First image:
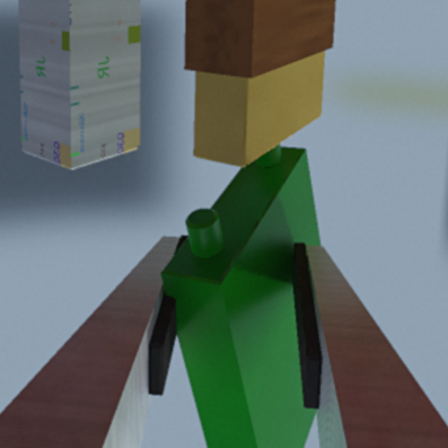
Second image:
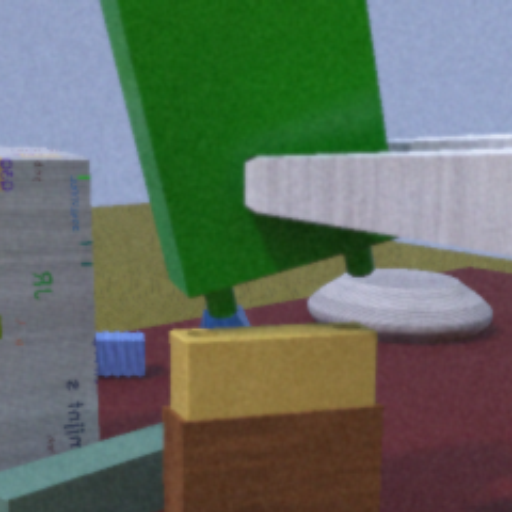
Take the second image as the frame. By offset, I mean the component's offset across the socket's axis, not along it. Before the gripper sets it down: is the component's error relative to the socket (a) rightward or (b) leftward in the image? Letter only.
a

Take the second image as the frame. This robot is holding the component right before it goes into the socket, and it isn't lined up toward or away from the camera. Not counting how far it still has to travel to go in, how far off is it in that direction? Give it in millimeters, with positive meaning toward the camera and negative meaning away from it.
-5.0 mm

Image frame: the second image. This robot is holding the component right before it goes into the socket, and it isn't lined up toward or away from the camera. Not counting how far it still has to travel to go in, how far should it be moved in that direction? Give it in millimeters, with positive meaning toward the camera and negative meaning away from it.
+5.0 mm

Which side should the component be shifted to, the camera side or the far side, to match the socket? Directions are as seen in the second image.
The camera side, 5.0 mm.

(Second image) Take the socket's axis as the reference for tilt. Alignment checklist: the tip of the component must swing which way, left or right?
left

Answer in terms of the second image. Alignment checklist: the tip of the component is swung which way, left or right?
right

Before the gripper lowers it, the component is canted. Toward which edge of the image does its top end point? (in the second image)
Left

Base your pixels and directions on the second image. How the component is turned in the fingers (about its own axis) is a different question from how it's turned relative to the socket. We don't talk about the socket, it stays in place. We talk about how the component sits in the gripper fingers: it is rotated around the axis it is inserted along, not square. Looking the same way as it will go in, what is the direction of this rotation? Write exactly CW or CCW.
CCW

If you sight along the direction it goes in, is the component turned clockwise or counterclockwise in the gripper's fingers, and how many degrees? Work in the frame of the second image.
Counterclockwise, 22 degrees

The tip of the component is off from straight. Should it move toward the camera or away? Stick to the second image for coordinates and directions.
toward

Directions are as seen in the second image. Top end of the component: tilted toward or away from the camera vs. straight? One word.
toward

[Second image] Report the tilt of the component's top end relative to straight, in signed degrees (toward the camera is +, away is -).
+11°
